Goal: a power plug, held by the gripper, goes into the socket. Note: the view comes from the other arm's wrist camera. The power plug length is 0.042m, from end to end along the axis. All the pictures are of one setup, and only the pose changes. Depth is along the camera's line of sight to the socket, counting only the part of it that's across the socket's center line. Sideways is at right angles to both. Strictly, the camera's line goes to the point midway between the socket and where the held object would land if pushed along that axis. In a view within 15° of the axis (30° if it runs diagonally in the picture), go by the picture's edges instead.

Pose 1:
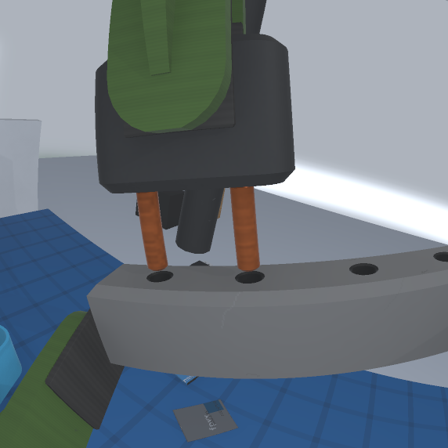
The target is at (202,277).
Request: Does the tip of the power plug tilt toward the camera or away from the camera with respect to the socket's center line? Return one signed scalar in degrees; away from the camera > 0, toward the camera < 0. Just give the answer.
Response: 0.0

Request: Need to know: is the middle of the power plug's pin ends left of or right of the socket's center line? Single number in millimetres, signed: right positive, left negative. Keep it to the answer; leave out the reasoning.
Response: 0

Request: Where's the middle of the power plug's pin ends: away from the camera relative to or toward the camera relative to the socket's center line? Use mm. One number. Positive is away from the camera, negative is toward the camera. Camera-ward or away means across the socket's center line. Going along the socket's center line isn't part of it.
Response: 0
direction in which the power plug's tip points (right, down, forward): [0.06, 0.99, 0.10]

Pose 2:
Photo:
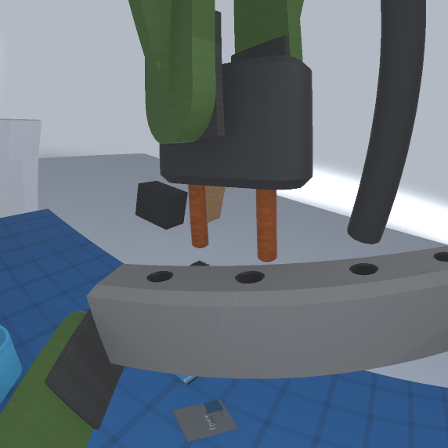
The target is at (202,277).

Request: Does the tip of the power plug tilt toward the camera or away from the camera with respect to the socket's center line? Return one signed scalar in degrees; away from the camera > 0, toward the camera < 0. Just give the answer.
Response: 1.0

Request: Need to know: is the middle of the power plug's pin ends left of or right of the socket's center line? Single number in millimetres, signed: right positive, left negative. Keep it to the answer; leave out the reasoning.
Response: 7

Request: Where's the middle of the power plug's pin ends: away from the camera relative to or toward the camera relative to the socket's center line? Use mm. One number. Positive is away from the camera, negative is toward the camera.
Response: 11
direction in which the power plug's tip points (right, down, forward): [0.00, 0.99, 0.11]

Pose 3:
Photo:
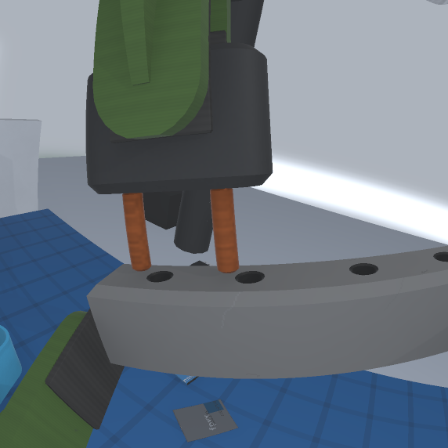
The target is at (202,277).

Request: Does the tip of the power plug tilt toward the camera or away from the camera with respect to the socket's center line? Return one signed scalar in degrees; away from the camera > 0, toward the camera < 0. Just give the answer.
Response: -3.0

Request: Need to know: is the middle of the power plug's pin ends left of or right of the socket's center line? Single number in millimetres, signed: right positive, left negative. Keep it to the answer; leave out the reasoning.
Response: -4

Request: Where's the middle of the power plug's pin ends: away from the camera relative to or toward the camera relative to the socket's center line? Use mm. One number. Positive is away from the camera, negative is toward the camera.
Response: 2
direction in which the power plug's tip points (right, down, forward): [0.06, 1.00, 0.05]

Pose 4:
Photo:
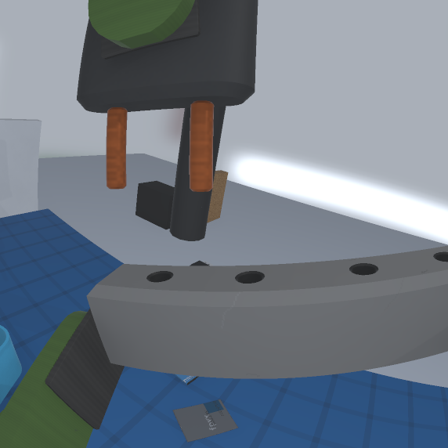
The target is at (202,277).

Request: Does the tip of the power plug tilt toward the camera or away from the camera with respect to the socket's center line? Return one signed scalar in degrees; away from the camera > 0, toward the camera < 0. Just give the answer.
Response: -0.6

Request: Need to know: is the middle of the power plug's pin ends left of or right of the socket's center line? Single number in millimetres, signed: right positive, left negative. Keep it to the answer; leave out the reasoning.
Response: -7

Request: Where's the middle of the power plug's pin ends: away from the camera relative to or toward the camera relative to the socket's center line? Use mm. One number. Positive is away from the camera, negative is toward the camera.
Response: 3
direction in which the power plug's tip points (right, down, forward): [-0.01, 1.00, 0.06]

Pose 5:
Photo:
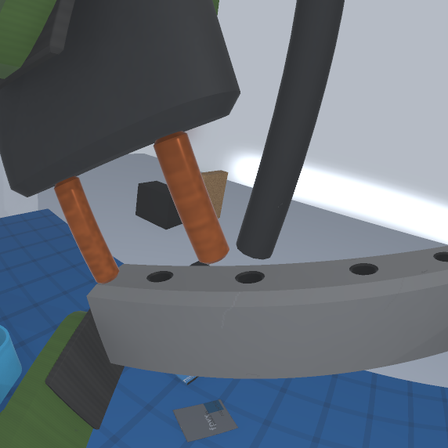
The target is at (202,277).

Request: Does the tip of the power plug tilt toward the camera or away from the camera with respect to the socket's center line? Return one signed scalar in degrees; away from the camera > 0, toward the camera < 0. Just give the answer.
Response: 1.2

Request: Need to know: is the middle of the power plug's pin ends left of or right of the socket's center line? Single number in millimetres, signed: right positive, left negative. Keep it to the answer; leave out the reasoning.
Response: -8

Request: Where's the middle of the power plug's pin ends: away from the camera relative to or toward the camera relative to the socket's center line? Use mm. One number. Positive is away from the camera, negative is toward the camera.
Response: -14
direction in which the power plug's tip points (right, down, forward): [0.29, 0.93, 0.22]

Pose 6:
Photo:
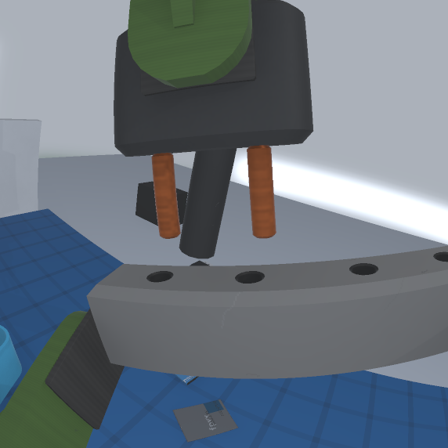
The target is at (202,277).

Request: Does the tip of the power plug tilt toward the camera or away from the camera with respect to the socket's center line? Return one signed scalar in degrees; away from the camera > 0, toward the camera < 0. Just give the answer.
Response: -1.1

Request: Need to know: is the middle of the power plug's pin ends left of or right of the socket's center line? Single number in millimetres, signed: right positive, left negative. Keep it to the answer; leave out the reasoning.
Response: 3
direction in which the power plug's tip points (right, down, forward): [0.06, 0.99, 0.08]

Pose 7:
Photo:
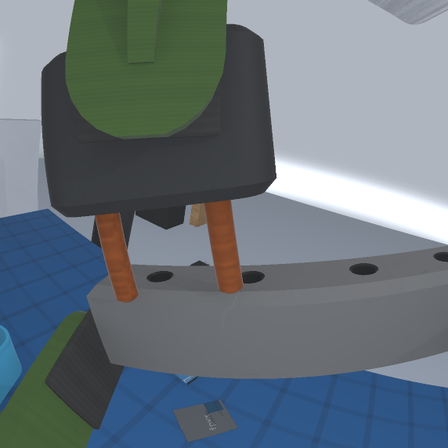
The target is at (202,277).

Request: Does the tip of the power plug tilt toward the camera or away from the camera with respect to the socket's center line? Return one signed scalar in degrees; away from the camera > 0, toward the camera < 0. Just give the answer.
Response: 0.0

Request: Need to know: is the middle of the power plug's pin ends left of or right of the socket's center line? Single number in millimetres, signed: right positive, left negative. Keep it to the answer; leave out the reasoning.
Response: -5

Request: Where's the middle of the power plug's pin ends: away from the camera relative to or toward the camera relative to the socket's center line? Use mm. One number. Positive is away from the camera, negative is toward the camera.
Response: -7
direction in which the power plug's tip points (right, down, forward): [0.10, 0.99, 0.12]

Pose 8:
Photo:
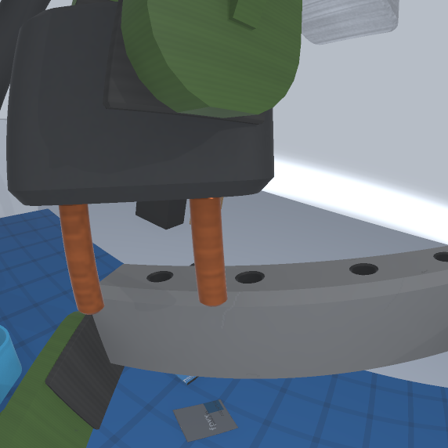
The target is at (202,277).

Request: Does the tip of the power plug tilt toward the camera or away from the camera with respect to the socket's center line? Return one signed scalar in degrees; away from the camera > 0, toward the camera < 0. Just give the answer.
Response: -1.3

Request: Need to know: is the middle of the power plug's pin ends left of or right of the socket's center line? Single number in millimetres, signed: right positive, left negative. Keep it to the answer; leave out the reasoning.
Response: -10

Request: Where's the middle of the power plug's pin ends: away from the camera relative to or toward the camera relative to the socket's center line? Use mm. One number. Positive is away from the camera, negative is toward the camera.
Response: -14
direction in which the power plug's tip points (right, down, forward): [0.02, 1.00, 0.06]
